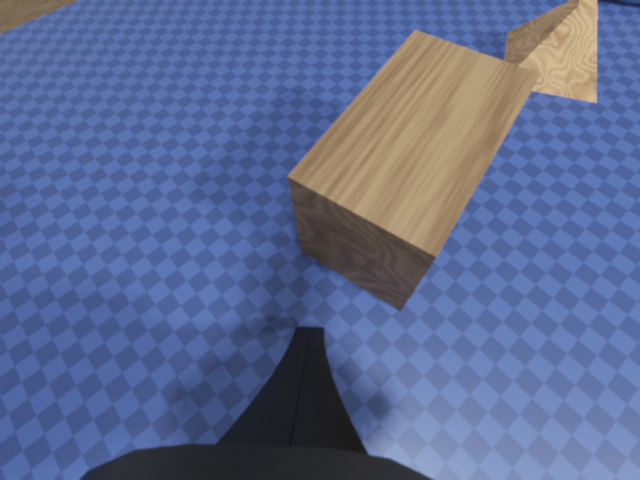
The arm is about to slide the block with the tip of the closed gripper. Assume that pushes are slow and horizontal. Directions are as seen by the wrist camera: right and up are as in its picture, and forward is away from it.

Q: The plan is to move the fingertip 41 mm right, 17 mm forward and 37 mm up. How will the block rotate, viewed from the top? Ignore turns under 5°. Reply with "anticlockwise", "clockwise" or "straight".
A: anticlockwise

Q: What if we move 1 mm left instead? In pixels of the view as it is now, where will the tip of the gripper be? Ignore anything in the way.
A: [307, 330]

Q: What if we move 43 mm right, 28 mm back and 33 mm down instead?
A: [430, 445]

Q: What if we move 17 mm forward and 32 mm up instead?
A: [311, 254]
